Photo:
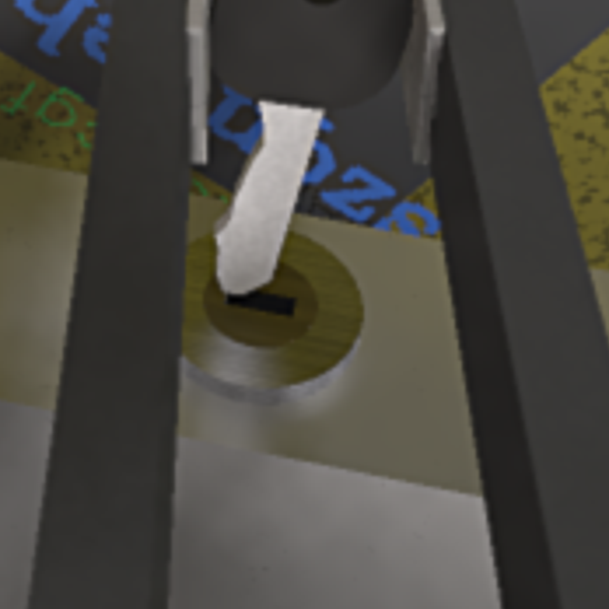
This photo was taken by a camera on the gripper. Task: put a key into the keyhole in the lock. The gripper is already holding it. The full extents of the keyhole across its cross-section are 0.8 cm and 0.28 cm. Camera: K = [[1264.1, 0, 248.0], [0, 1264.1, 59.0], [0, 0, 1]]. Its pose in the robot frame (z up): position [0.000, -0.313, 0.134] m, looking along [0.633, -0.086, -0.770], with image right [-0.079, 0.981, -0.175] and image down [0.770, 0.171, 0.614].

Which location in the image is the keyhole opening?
(260, 301)
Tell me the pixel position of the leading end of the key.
(233, 286)
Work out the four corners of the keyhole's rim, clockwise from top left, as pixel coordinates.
(228, 285), (296, 298), (293, 317), (224, 304)
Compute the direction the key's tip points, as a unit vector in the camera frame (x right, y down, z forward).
[-0.19, 0.75, 0.63]
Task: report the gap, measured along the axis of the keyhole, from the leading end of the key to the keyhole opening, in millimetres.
3.7
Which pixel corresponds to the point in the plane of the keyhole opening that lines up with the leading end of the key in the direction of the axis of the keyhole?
(231, 307)
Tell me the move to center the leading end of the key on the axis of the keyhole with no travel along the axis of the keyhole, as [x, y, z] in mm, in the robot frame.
[0.0, 3.1, -1.7]
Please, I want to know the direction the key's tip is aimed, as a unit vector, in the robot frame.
[0.99, -0.11, 0.00]
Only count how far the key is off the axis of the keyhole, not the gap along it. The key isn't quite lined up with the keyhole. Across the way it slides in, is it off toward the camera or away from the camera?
toward
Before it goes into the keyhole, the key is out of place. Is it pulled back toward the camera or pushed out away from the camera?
Pulled back
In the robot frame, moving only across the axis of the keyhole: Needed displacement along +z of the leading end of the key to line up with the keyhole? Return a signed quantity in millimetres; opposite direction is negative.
-1.7
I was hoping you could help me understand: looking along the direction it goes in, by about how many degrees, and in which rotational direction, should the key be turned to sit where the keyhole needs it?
10° clockwise
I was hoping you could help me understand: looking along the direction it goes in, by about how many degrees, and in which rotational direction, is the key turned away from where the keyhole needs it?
10° counterclockwise
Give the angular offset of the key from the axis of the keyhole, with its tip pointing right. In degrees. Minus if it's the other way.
-6
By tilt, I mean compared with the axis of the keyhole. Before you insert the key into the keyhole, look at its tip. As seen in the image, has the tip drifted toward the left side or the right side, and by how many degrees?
The left side, 6 degrees
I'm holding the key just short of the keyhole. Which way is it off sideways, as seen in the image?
Left.
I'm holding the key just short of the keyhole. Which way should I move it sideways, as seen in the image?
Right.
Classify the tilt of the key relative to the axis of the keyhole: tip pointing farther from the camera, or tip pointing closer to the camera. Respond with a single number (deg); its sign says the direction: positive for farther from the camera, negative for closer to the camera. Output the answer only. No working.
0
